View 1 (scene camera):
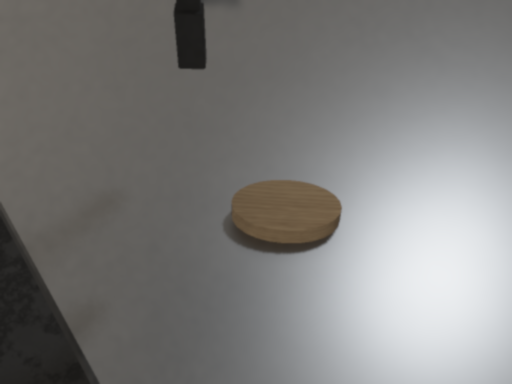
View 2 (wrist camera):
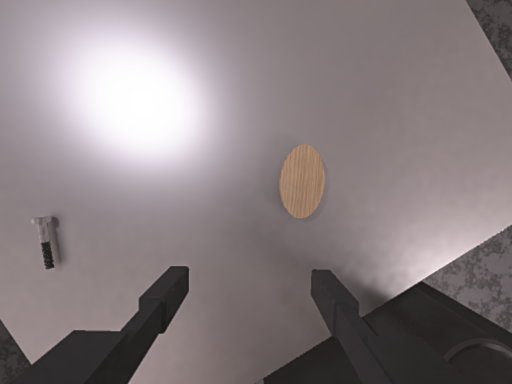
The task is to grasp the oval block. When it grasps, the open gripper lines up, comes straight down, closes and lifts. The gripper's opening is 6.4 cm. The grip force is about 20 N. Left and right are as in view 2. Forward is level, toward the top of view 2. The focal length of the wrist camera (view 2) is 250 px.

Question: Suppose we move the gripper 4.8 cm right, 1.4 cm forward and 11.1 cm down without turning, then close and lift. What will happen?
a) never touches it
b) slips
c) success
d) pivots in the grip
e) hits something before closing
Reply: b

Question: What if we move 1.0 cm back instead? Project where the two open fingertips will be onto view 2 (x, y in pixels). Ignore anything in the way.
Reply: (189, 297) and (310, 300)

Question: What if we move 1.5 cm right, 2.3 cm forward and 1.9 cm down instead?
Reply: (222, 230) and (329, 232)

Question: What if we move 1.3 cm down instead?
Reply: (194, 271) and (305, 273)

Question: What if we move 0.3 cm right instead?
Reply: (194, 279) and (316, 282)
